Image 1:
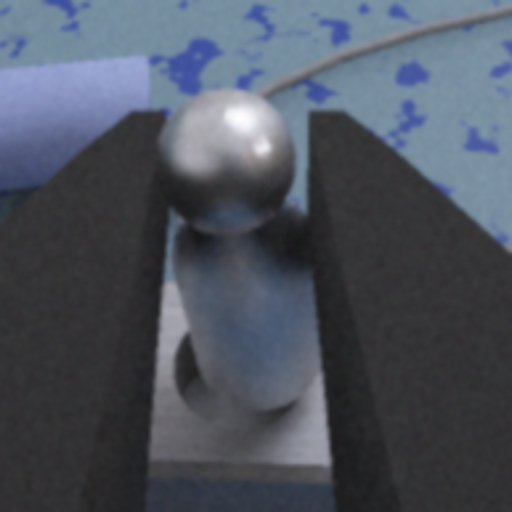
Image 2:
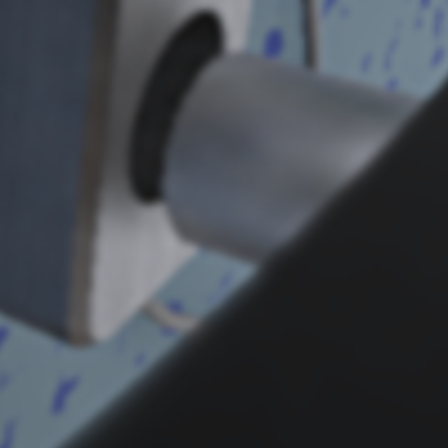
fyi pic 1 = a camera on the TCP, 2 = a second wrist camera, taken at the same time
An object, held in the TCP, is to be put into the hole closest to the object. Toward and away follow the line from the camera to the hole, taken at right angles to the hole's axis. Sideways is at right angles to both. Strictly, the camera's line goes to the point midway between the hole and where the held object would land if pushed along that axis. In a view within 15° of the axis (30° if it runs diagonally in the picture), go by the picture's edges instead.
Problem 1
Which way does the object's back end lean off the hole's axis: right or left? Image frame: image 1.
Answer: left
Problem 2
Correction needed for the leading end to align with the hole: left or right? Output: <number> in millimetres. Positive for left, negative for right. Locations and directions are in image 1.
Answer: 3
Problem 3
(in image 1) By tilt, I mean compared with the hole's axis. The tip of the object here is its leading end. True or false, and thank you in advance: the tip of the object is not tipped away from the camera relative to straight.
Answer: False
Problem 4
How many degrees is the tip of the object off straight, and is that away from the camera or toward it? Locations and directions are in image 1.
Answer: 5°, away from the camera
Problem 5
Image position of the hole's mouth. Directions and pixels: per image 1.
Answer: [239, 364]
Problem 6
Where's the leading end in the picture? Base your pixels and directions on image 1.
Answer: [261, 345]
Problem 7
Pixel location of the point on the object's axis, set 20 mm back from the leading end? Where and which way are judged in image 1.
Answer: [245, 259]
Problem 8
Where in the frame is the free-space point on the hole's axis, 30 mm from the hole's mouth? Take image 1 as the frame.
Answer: [238, 216]
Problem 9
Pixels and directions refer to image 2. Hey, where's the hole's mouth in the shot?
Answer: [179, 107]
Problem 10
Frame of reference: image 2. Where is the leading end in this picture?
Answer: [214, 147]
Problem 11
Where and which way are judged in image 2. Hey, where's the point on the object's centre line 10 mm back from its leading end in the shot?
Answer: [313, 176]
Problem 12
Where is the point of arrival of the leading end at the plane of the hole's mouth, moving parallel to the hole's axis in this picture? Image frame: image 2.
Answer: [179, 134]
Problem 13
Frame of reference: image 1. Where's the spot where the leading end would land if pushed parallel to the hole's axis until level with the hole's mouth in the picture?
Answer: [261, 361]
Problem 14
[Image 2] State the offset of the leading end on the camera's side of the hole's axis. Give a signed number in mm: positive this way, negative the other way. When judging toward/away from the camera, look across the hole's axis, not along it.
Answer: -2
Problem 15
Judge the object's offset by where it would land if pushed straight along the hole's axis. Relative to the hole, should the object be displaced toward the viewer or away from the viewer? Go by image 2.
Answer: Toward the viewer
